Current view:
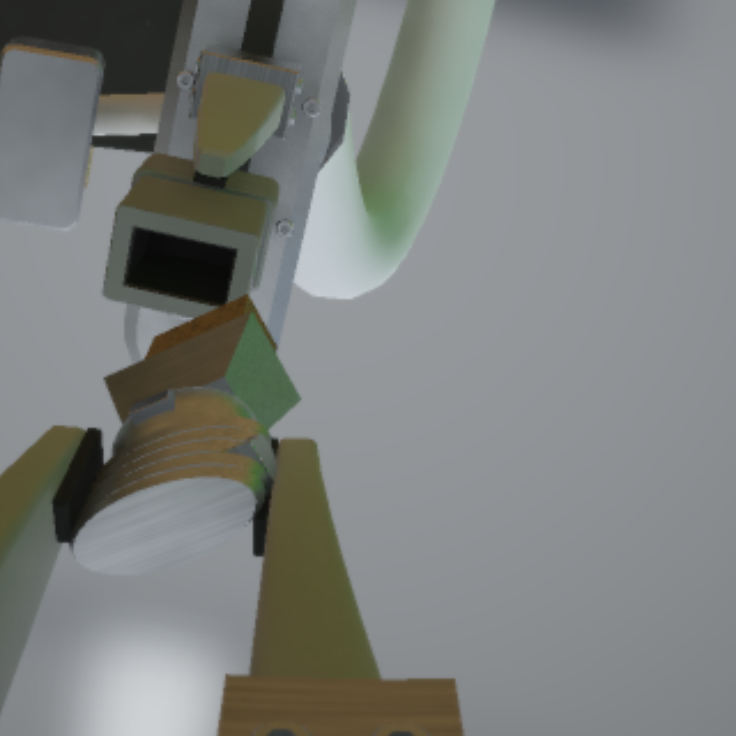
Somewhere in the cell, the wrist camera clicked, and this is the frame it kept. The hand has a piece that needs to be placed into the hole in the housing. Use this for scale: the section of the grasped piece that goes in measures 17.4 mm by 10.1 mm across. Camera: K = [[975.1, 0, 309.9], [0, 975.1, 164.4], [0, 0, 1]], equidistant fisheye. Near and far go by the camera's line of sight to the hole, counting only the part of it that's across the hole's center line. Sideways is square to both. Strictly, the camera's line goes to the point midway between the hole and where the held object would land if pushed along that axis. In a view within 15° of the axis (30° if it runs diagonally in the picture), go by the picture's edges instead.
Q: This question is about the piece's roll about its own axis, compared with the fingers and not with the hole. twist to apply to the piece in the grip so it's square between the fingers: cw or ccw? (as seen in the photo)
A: cw

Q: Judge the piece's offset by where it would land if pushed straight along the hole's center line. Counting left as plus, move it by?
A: 9.9 mm

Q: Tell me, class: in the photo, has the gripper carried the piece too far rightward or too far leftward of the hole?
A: It has carried it too far rightward.

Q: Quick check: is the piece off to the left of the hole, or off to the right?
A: It's off to the right.

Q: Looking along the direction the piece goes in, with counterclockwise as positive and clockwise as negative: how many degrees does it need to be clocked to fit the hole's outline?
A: -39°

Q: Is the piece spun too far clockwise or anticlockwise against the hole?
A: anticlockwise

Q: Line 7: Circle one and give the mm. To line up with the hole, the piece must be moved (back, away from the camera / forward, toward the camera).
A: Forward, toward the camera, 5.2 mm

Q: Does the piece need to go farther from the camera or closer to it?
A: Closer to the camera, by 5.2 mm.

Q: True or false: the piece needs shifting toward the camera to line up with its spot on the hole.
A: True
